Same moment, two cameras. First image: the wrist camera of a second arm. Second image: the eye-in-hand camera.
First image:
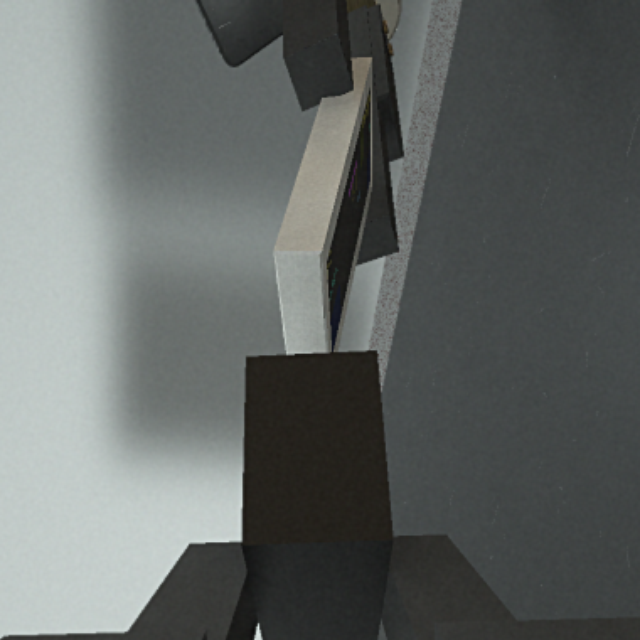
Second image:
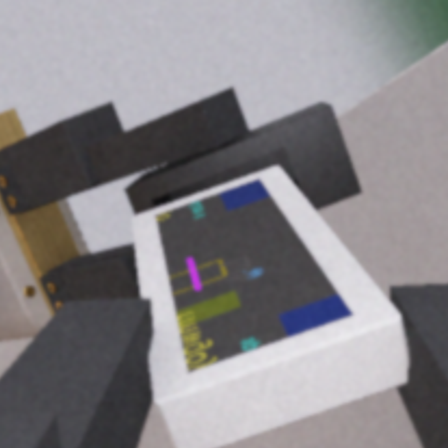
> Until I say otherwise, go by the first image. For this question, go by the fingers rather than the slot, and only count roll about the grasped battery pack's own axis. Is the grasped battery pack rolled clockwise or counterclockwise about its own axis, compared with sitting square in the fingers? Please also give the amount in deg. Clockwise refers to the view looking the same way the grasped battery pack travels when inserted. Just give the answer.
14° counterclockwise
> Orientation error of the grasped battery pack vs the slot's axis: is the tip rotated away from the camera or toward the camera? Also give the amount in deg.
6° toward
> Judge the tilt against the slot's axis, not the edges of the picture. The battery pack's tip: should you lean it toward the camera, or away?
away
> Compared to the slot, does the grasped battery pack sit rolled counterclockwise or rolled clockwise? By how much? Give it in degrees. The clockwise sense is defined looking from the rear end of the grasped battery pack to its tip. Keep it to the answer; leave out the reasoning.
3° clockwise
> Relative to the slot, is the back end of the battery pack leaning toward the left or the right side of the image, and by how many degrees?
Toward the right side, 10 degrees
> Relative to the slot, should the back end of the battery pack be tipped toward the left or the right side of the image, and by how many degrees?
Toward the left side, 10 degrees
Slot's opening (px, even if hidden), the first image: (312, 440)
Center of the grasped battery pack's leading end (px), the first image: (304, 325)
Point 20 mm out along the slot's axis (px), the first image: (310, 369)
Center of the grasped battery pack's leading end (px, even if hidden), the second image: (211, 212)
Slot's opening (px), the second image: (226, 196)
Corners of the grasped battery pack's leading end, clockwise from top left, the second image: (134, 218), (276, 168), (287, 206), (148, 255)
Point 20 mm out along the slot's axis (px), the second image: (223, 207)
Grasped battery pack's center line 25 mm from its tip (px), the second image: (225, 244)
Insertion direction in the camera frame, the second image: [0.03, -0.30, 0.95]
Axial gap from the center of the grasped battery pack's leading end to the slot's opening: 31.9 mm
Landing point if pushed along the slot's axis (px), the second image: (218, 194)
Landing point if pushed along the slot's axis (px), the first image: (306, 434)
